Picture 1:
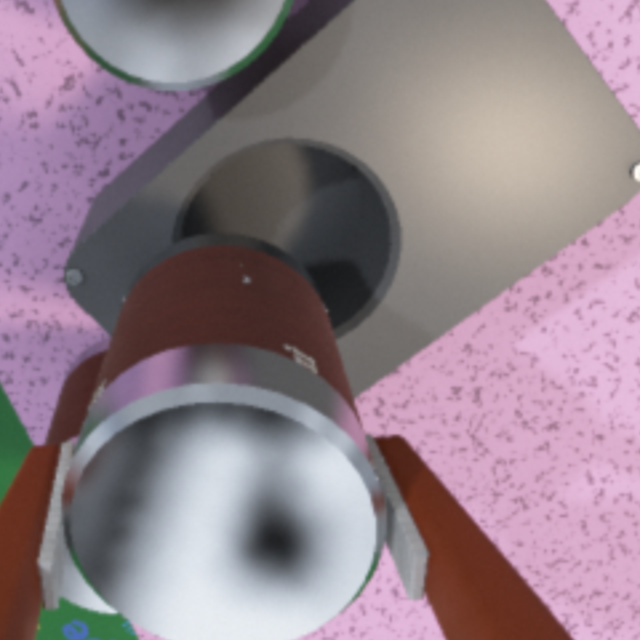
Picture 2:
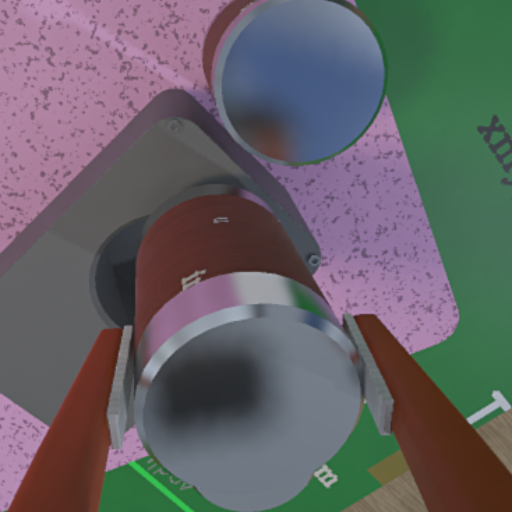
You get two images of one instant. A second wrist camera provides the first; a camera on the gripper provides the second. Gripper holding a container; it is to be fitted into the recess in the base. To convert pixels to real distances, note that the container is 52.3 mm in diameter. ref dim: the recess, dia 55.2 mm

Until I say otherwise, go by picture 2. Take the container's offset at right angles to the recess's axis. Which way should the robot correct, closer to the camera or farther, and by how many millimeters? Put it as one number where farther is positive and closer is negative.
+17.4 mm
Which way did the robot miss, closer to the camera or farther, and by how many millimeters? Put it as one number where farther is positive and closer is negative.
-17.4 mm
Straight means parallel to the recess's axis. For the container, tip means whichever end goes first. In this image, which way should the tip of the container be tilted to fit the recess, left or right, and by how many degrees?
Right, 3 degrees
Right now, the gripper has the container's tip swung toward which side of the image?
Left
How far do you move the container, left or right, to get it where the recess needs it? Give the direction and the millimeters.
16.4 mm left
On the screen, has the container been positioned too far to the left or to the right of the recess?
It has been positioned too far to the right.
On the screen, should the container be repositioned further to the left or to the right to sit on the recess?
It should be repositioned further to the left.
